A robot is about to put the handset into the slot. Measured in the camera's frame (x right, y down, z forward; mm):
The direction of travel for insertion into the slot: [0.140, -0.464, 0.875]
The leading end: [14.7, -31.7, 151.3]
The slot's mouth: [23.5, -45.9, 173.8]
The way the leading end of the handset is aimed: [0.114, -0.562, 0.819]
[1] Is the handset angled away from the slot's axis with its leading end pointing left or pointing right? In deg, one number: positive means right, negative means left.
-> -1
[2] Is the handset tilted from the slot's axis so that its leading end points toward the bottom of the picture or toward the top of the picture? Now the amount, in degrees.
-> 6° up
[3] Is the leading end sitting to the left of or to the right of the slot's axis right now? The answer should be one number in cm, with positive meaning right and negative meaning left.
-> -0.5
